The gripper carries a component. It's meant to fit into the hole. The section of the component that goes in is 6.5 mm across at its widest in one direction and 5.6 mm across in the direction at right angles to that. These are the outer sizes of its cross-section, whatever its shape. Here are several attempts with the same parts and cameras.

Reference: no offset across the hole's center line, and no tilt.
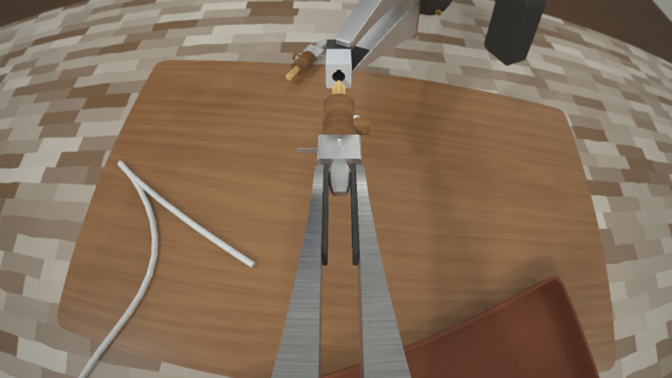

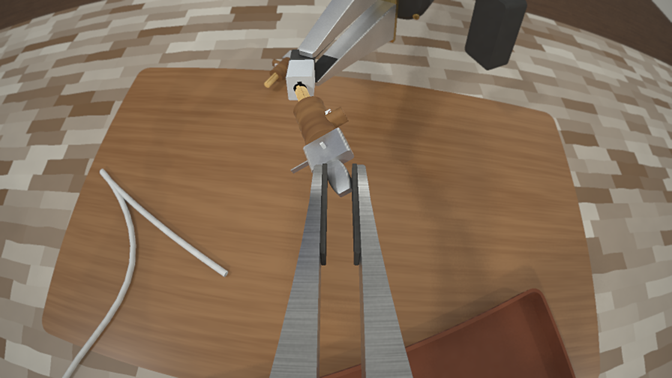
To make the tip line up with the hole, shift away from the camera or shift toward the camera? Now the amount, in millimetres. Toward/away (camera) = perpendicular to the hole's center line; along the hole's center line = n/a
Away, 2 mm
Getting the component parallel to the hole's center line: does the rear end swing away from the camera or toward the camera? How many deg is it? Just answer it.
Away, 4°
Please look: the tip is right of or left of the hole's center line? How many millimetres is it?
Right, 1 mm
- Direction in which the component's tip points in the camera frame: [-0.32, -0.76, 0.57]

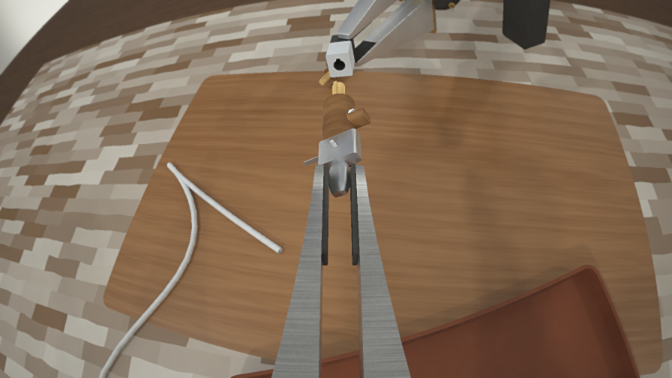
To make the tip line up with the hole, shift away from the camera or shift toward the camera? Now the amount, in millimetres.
Away, 4 mm
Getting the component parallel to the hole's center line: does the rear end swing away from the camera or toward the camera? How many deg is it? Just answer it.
Toward, 2°
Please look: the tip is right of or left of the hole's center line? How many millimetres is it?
Right, 2 mm
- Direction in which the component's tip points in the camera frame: [0.00, -0.80, 0.60]
